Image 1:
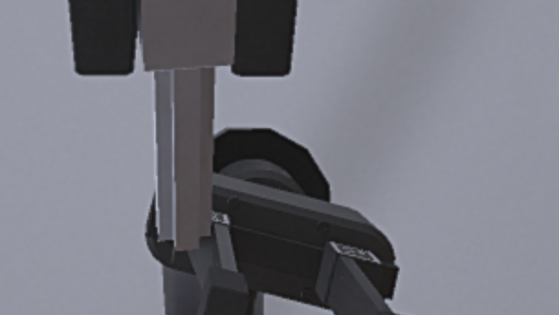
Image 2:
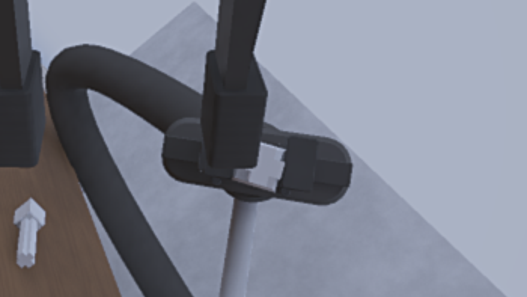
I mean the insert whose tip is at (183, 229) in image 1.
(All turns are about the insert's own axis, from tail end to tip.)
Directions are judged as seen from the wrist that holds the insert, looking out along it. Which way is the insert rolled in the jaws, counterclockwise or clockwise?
Counterclockwise
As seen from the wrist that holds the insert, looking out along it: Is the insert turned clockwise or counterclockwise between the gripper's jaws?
Counterclockwise
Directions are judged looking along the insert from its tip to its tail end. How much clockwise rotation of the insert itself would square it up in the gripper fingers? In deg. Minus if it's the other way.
-7.6
